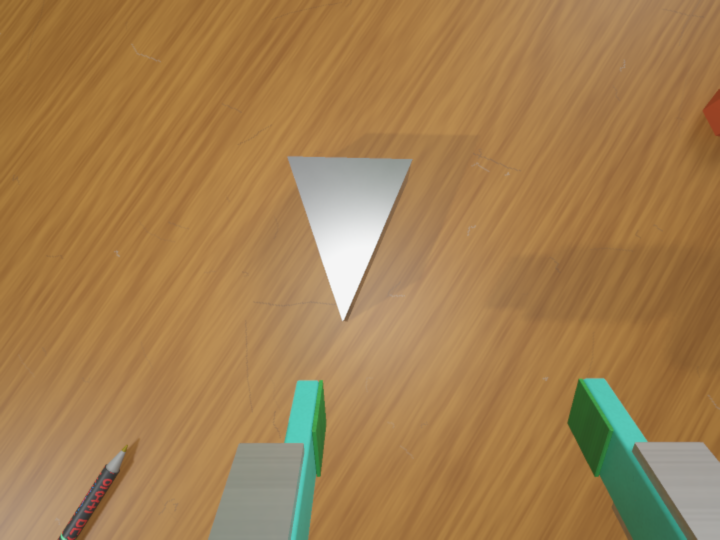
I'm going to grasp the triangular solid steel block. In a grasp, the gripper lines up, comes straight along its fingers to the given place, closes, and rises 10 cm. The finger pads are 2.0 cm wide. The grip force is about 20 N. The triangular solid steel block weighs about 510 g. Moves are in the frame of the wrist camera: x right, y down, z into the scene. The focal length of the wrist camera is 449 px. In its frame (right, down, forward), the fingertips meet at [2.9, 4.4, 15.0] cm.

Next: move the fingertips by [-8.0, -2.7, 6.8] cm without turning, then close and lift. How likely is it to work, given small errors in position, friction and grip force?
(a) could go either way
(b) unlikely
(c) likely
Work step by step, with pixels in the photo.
Open fingertips: [171, 304] and [339, 302]
Their height above the table: 0.9 cm
Way in: a finger hits the triangular solid steel block at [342, 320].
Answer: b

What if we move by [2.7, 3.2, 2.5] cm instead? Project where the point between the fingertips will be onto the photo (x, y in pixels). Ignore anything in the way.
[505, 466]

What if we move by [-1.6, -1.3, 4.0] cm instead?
[390, 342]

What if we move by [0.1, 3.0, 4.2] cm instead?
[430, 443]

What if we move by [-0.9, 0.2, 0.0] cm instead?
[420, 408]

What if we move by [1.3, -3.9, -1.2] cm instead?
[497, 286]

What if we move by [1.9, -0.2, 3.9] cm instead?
[473, 369]

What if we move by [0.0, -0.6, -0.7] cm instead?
[452, 390]

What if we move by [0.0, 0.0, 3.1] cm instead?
[432, 378]
